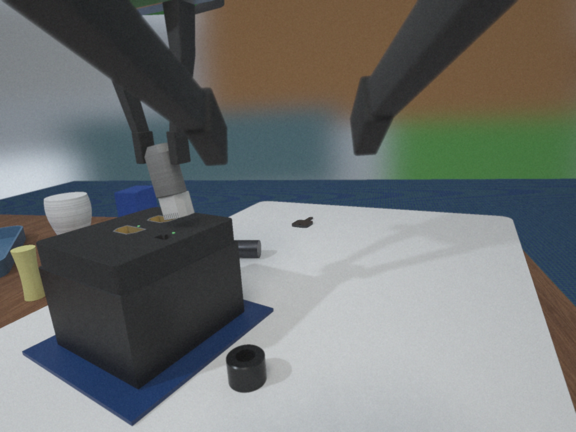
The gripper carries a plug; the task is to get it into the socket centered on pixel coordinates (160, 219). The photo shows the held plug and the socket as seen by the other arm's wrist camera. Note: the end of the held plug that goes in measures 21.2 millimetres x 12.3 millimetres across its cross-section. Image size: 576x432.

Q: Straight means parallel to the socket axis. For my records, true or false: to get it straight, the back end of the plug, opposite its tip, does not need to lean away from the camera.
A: True

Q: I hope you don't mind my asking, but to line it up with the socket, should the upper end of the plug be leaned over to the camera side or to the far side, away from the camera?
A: Camera side

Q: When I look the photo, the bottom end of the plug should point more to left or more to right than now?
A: left

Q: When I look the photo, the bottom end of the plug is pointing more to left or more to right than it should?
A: right

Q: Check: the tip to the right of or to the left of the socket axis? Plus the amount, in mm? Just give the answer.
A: 13 mm right

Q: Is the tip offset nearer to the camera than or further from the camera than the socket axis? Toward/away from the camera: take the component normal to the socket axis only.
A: nearer
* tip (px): (178, 216)
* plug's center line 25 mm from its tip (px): (168, 183)
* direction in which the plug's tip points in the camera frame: [0.22, 0.96, 0.17]
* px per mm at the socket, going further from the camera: 0.3
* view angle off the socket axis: 75°

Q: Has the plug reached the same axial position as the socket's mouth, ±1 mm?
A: no
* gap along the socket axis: 8 mm
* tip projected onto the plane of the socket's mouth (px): (179, 227)
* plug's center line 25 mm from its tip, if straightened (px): (173, 182)
